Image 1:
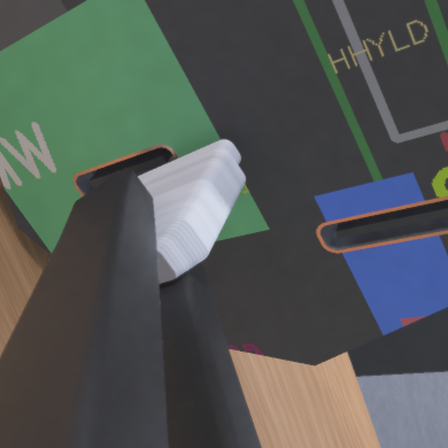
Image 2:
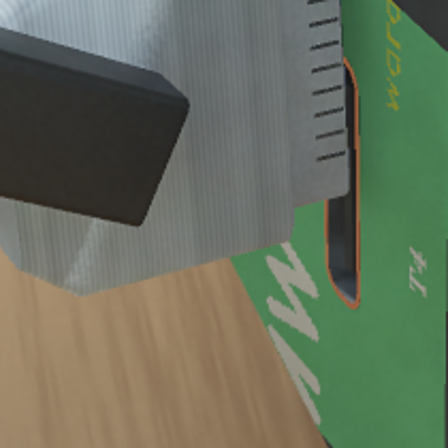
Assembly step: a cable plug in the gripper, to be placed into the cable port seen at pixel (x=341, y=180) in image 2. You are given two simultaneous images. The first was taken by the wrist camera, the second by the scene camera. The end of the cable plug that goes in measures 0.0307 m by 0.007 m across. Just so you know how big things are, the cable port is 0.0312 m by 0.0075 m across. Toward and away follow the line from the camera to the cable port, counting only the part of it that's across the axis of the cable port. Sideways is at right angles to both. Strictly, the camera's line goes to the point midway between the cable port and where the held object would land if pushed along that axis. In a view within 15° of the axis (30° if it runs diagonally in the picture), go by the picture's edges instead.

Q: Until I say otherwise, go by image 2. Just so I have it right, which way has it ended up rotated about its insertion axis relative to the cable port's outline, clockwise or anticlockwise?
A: Anticlockwise

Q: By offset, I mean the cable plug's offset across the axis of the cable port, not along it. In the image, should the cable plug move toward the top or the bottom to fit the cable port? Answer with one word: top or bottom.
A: bottom

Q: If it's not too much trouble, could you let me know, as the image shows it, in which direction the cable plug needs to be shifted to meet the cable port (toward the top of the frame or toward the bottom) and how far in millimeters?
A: Toward the bottom of the frame, 13 mm

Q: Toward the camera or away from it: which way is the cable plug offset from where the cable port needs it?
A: Toward
